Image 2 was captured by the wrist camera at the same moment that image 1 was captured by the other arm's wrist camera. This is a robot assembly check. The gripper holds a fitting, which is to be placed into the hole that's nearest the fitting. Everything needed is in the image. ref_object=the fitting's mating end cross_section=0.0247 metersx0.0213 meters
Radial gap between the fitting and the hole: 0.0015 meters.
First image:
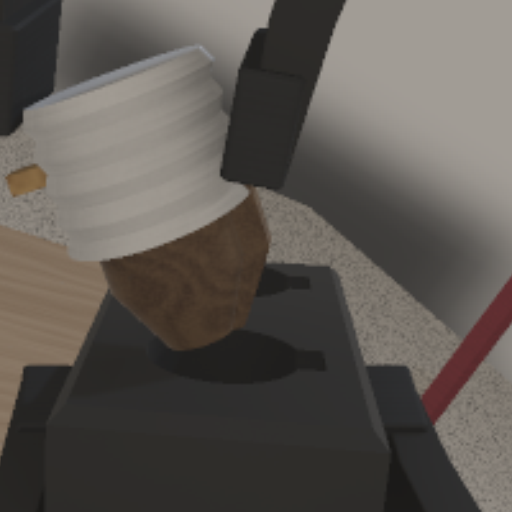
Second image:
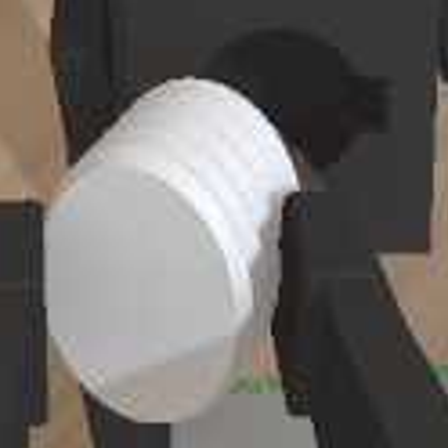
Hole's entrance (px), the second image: [276, 108]
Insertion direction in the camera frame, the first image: [-0.04, 0.95, 0.32]
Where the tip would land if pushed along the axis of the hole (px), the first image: [199, 361]
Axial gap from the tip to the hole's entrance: 4 mm

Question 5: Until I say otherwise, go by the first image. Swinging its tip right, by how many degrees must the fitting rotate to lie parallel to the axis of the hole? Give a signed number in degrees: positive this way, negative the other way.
-21
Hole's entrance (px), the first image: [223, 353]

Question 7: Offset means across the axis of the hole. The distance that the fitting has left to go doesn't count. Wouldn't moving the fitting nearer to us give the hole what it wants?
No
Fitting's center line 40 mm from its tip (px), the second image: [135, 300]
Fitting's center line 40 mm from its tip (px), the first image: [113, 76]

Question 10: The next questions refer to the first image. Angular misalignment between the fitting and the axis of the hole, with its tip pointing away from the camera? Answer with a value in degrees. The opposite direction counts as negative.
0

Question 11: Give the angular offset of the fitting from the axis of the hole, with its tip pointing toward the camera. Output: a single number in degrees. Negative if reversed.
0
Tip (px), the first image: [201, 335]
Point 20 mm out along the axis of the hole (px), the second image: [282, 177]
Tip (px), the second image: [253, 148]
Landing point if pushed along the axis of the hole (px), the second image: [252, 134]
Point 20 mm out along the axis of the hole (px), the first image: [232, 227]

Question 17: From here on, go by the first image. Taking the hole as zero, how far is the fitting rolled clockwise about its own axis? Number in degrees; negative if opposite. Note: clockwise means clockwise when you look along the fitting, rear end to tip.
4
